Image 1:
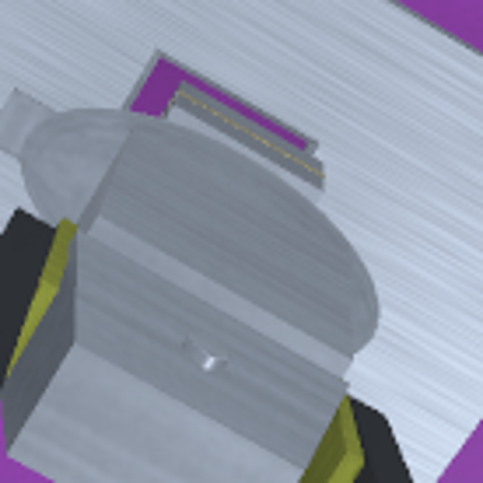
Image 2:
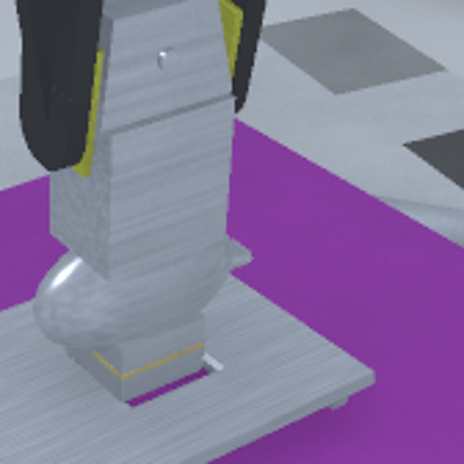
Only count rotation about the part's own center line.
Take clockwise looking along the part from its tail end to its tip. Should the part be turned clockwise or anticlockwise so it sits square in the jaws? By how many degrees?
0 deg
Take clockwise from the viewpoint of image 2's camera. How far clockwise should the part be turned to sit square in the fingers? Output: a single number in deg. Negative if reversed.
0
